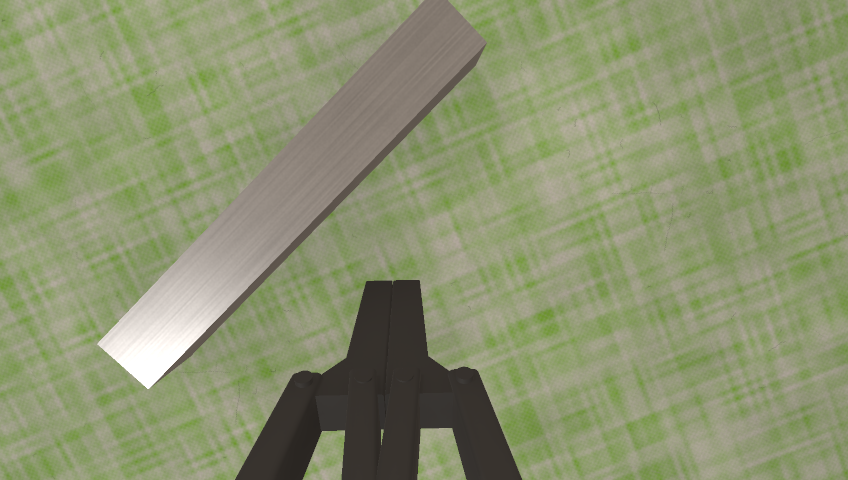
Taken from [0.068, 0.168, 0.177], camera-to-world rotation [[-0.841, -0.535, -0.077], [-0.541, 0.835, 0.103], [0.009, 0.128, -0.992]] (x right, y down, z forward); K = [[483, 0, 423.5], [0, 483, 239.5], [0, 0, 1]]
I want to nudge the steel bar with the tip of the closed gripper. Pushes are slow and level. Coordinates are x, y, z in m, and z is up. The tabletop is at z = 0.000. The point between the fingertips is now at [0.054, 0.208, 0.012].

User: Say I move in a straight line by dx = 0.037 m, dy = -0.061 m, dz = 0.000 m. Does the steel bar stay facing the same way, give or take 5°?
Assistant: No
